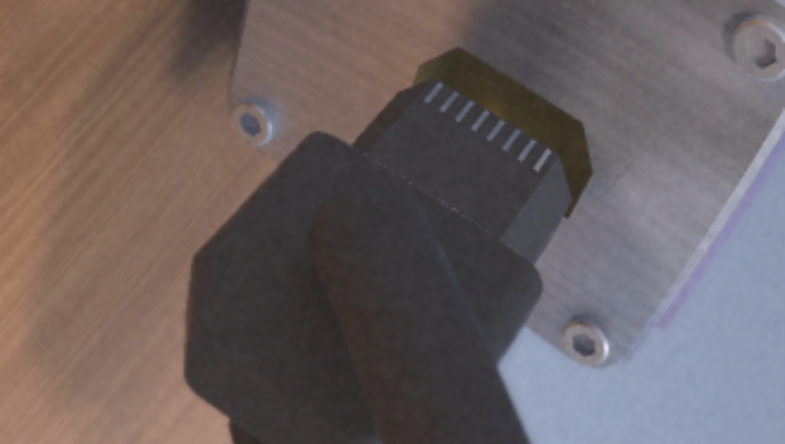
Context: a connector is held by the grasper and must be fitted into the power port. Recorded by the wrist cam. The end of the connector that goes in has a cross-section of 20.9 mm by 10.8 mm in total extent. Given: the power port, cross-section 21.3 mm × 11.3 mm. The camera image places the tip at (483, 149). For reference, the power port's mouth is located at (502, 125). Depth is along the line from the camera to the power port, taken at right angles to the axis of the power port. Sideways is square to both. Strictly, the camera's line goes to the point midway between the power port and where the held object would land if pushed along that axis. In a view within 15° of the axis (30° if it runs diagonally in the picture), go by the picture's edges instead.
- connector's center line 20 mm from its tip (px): (390, 268)
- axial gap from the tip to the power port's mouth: 4.3 mm
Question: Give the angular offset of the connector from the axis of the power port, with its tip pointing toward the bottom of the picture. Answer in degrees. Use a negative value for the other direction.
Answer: -3
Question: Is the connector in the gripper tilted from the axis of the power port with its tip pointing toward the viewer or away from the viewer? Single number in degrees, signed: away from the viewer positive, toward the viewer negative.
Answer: -9
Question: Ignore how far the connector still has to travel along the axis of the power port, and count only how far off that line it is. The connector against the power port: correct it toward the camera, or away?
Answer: toward the camera
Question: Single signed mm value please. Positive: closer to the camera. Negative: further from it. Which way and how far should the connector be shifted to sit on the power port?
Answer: 1.1
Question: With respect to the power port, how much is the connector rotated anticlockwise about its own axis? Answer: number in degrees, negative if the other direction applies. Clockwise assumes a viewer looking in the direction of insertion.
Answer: 0
